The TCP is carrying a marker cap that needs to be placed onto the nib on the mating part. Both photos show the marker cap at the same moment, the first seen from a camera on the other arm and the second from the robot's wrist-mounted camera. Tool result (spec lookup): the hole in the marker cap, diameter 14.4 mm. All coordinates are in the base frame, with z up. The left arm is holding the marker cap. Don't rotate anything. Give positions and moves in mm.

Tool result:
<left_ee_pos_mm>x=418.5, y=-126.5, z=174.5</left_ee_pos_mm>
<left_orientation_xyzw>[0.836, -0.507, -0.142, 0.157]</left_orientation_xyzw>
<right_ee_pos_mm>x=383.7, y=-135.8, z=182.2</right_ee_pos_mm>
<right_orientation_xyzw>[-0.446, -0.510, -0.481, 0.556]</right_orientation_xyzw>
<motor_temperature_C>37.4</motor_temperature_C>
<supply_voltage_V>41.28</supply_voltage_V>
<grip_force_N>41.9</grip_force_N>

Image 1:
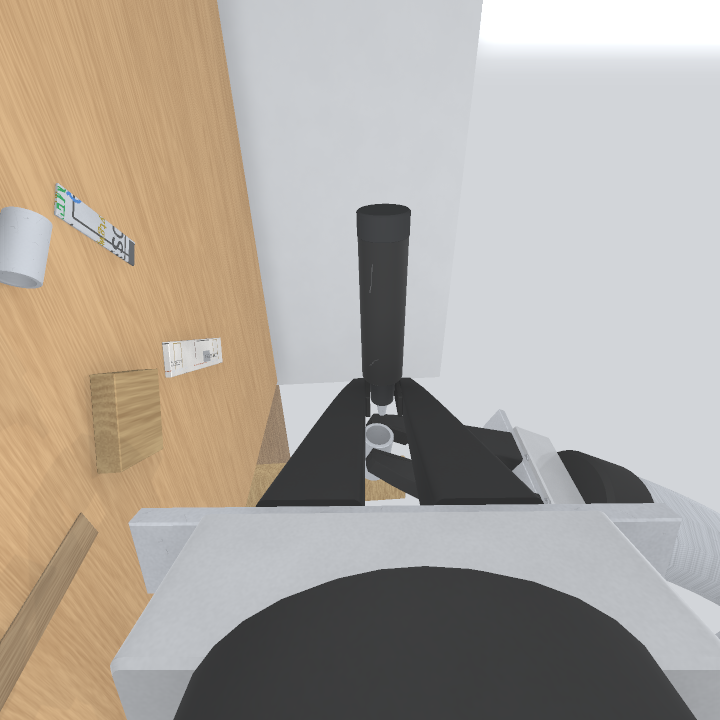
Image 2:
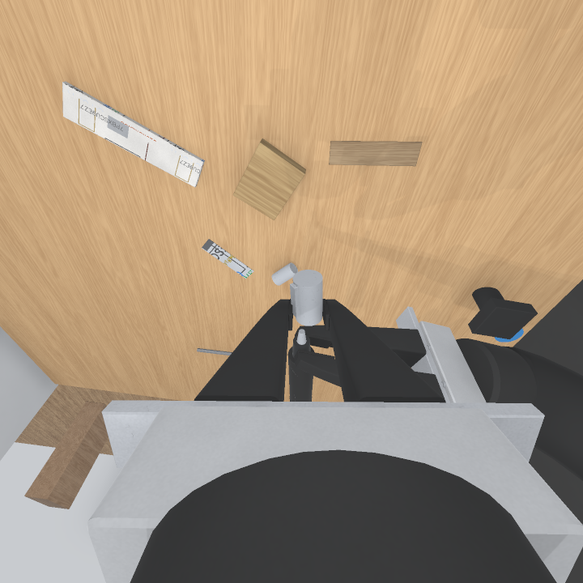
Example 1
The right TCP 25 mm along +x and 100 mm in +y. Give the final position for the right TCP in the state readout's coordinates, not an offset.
x=408.7, y=-35.8, z=182.2
